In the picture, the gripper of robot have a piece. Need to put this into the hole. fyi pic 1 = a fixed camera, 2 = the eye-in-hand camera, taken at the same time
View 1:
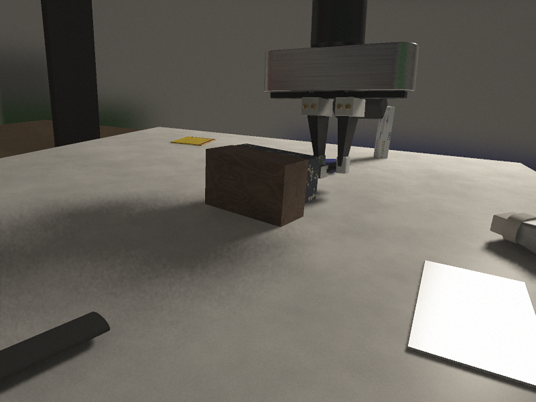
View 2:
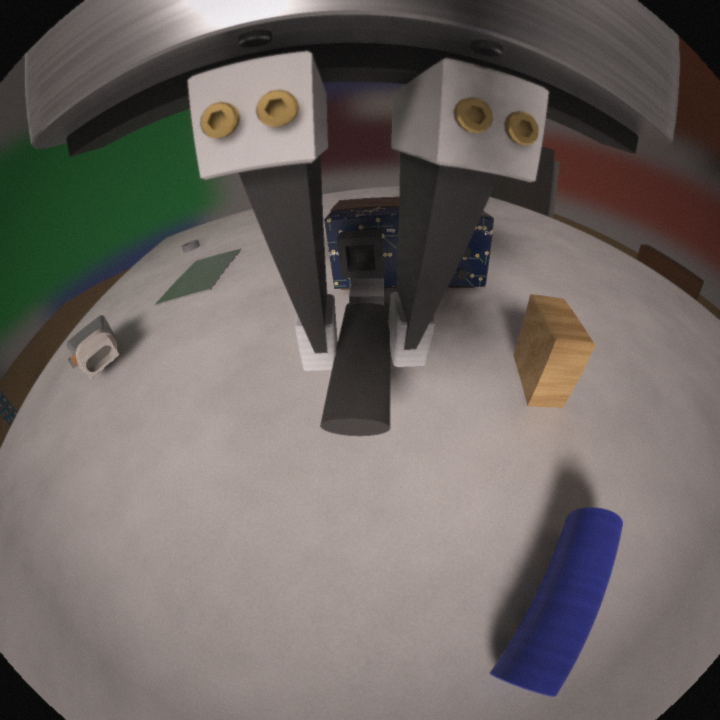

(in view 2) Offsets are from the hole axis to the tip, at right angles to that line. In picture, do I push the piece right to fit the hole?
No
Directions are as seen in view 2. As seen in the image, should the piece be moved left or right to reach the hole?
Left
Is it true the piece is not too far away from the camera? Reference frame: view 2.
No
